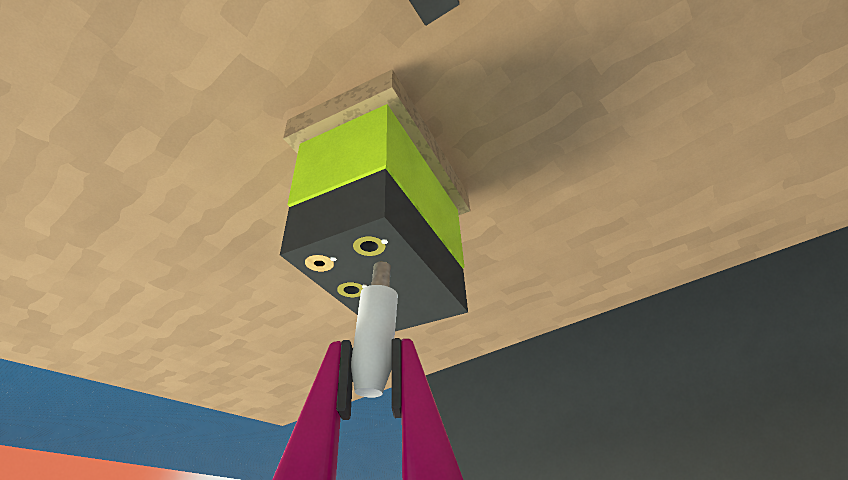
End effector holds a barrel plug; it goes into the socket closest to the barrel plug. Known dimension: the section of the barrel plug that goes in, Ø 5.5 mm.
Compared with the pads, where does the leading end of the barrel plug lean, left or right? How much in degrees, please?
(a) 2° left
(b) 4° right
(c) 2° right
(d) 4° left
b
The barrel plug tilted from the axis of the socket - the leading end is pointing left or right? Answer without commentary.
Right
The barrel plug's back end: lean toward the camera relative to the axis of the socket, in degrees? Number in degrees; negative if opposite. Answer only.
-1
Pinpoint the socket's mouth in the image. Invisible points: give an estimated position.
x=369, y=246
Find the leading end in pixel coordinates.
x=382, y=264
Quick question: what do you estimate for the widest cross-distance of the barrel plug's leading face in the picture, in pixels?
12 px
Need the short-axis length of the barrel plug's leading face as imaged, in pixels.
7 px
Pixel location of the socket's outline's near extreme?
x=369, y=240
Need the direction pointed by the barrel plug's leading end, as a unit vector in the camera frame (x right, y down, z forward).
[0.05, -0.78, 0.62]
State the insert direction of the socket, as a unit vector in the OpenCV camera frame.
[-0.03, -0.78, 0.63]
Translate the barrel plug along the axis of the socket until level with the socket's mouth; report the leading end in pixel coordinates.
x=383, y=246
